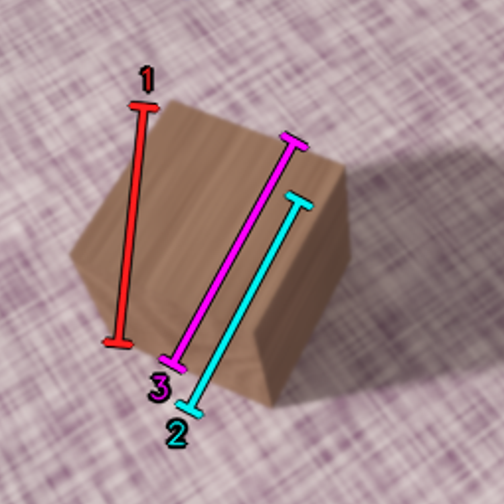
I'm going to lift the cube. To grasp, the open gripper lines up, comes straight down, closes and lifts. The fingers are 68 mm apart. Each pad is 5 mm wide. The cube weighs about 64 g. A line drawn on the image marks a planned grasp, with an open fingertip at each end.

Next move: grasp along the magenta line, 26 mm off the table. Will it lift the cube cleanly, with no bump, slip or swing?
Yes
